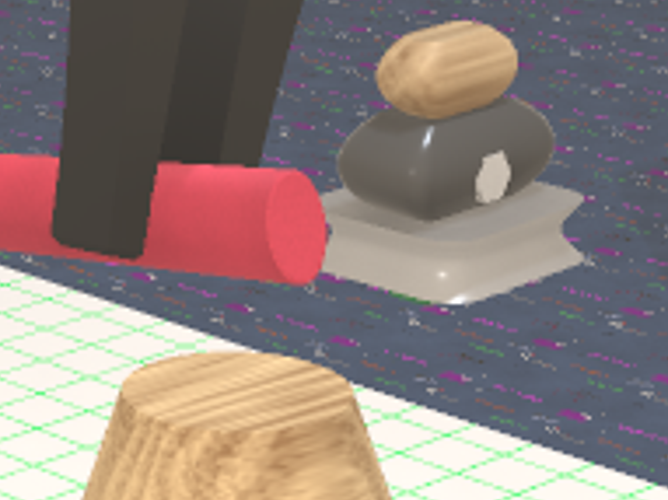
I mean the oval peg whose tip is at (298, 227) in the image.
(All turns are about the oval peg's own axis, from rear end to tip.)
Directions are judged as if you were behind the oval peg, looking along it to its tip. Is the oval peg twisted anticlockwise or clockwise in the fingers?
Clockwise
